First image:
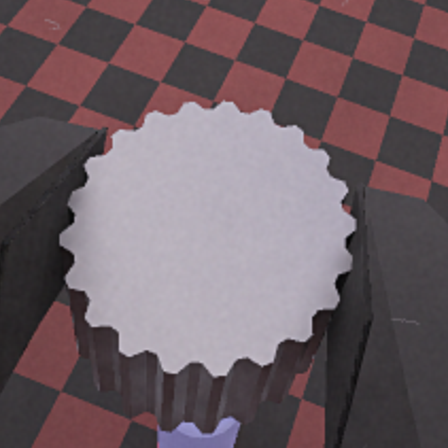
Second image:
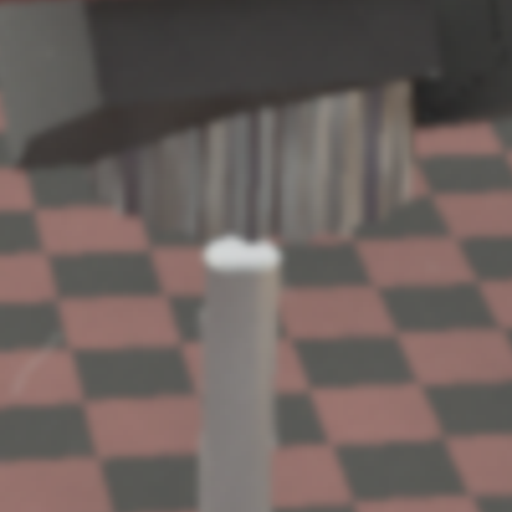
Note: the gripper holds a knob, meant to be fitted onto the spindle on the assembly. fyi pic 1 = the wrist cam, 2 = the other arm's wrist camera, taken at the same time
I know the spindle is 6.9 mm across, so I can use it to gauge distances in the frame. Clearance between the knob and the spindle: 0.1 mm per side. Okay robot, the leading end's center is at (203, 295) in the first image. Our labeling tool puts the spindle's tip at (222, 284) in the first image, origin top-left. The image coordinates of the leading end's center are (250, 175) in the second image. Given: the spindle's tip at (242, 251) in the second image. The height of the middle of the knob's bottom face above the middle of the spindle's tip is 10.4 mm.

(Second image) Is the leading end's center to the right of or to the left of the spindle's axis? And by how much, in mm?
right, 0.5 mm

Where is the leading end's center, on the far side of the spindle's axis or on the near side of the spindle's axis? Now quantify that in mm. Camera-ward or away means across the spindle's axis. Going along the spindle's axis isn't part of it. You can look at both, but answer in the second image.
near side, 6.2 mm

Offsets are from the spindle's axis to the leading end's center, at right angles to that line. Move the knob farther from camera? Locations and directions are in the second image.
Yes
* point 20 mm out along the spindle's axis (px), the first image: (235, 211)
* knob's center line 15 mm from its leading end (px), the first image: (211, 235)
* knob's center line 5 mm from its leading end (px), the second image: (251, 123)
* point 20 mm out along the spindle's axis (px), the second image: (247, 48)
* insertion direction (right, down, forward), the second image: [-0.07, 0.86, 0.51]
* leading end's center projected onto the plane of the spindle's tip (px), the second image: (247, 280)
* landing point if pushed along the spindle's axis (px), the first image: (199, 328)
